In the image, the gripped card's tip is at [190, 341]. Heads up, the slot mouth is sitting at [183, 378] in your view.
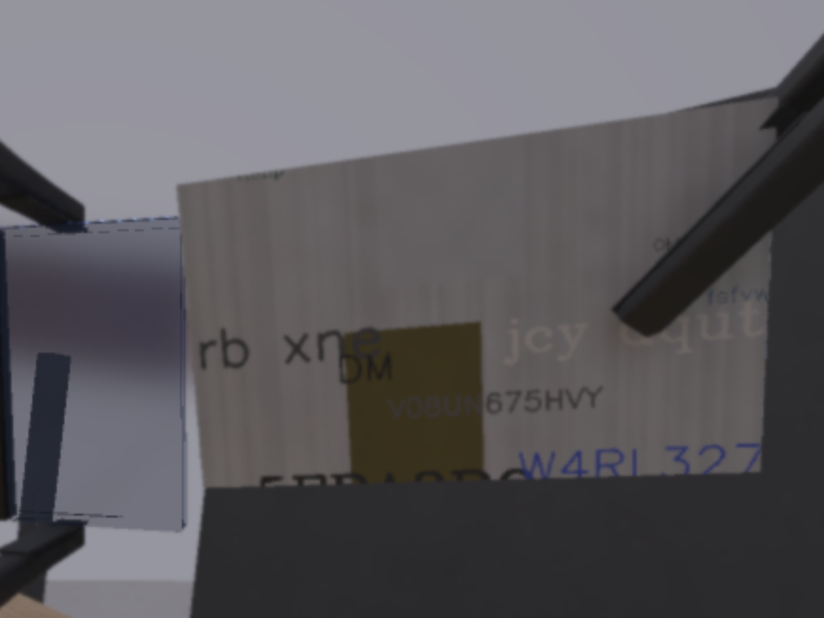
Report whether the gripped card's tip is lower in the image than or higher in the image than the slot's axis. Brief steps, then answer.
Tip at [190, 341], slot at [183, 378]
Gap along the axis ≈ 2.2 mm
Pushed straight in, it lands at [178, 341]
Its miss has a component of 36.9 px up in the image
Scale that way ≈ 5.51 px/mm
Offset = 36.9 / 5.51 = 6.7 mm
=> higher

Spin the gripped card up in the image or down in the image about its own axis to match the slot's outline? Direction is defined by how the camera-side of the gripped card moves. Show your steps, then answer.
Across its tip, its midline runs from [177, 193] to [202, 479]
Matched to the slot, that would run from [178, 193] to [201, 481]
So it's rolled about 3° down in the image
=> up

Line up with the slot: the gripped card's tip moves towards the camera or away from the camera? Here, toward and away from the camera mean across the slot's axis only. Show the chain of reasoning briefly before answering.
Tip at [190, 341], slot at [183, 378]
Gap along the axis ≈ 2.2 mm
Pushed straight in, it lands at [178, 341]
Its miss has a component of 5.3 px towards the camera
Scale that way ≈ 1.19 px/mm
Offset = 5.3 / 1.19 = 4.5 mm
=> away

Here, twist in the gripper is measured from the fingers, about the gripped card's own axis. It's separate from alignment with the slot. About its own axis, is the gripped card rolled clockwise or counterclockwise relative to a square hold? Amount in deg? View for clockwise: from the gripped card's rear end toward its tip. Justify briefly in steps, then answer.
Across its tip, its midline runs from [177, 193] to [202, 479]
Square in the fingers, that would run from [168, 197] to [208, 465]
So it's rolled about 16° clockwise
=> 16° clockwise

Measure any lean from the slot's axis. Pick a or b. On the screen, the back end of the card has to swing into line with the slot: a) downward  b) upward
a
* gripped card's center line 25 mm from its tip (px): [335, 329]
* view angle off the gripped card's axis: 78°
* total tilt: 4°
